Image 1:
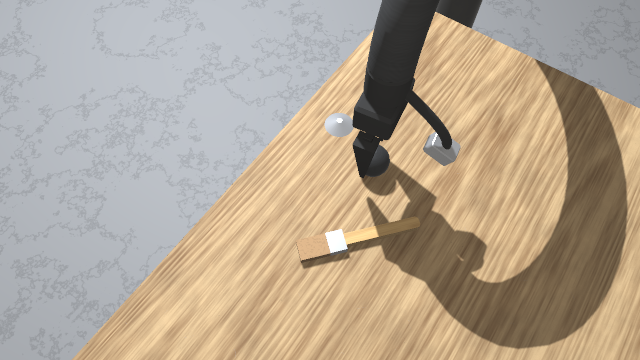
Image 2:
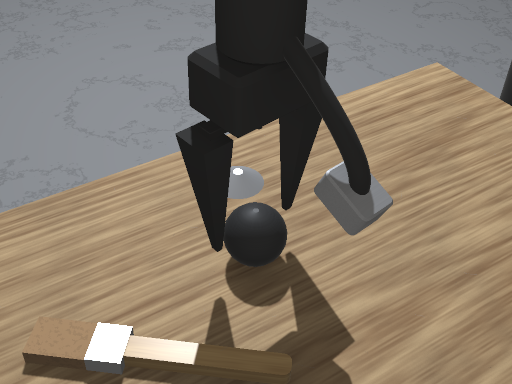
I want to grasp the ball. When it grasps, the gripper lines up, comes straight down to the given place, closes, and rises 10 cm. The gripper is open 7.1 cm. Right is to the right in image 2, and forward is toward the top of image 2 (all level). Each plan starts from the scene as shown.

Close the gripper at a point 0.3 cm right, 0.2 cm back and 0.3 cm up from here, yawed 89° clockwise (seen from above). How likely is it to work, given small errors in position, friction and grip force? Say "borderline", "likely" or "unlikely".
borderline

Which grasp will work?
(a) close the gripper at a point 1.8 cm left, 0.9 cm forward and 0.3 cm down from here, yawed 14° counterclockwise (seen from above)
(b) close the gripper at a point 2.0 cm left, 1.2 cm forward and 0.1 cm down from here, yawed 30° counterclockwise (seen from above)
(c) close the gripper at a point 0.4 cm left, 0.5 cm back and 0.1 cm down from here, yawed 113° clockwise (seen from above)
(c)

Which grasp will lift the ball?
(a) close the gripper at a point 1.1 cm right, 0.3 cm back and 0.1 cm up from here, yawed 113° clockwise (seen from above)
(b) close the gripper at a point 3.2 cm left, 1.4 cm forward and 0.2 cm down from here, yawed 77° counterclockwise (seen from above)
(a)

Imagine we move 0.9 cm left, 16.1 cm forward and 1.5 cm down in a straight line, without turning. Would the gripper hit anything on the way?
No.

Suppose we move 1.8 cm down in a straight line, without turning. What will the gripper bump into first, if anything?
Nothing

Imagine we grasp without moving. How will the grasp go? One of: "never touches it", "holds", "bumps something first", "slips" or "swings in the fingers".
holds
